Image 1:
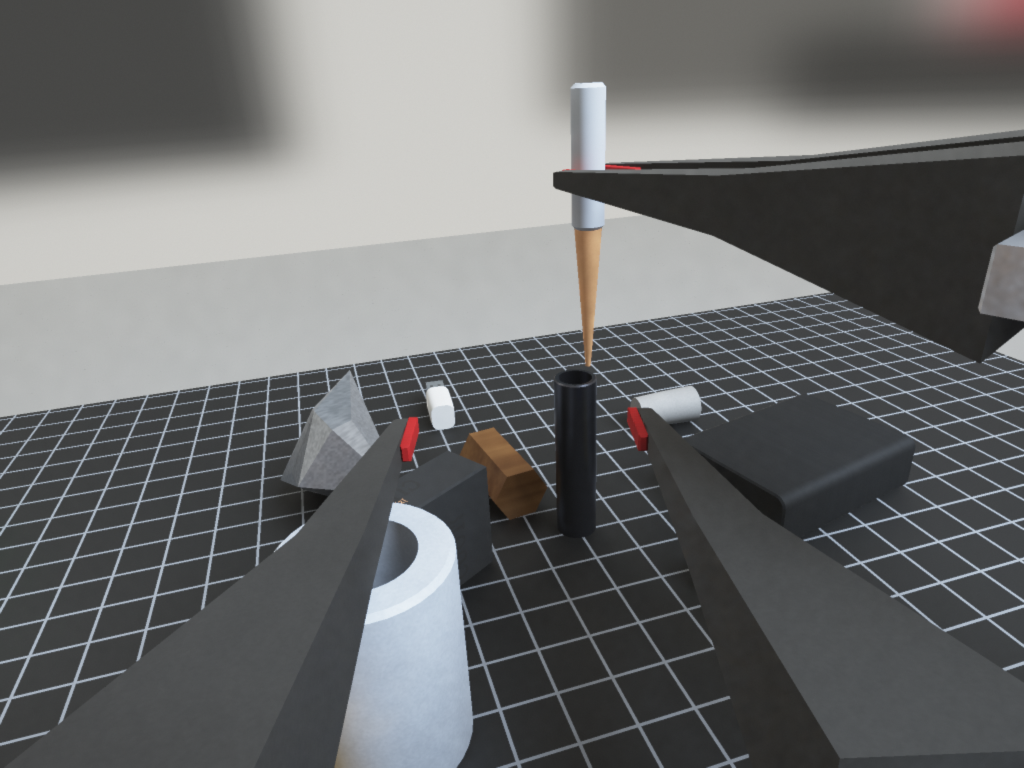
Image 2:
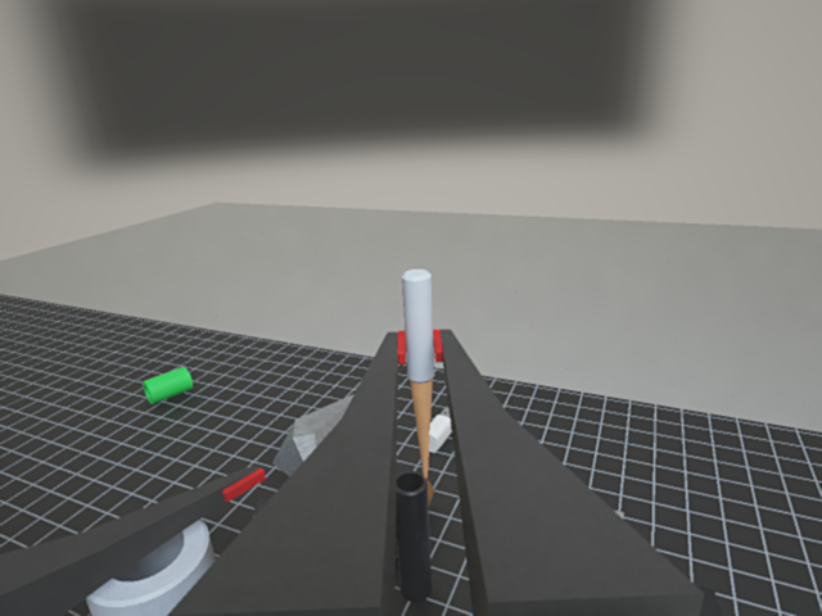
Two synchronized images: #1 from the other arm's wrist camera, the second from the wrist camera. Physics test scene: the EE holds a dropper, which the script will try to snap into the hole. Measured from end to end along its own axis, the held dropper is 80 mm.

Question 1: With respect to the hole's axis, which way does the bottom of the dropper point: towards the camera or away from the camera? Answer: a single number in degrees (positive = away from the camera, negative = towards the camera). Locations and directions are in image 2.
0

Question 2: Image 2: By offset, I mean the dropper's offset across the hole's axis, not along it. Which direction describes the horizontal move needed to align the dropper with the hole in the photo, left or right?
Left

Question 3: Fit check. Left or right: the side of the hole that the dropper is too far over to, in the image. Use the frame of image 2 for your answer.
Right
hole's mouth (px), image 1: [575, 377]
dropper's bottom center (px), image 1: [588, 365]
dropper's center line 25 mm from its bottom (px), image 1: [588, 287]
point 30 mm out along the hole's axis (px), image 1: [574, 282]
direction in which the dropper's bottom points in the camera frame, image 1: [0.05, 0.91, 0.41]
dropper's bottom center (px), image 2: [425, 476]
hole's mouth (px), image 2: [409, 481]
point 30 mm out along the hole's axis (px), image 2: [405, 414]
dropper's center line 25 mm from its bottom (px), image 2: [423, 420]
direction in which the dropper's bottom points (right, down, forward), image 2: [0.05, 0.92, 0.38]
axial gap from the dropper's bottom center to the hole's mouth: 2.0 mm
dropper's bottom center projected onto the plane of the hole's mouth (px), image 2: [425, 480]
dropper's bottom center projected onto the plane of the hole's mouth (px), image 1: [588, 371]
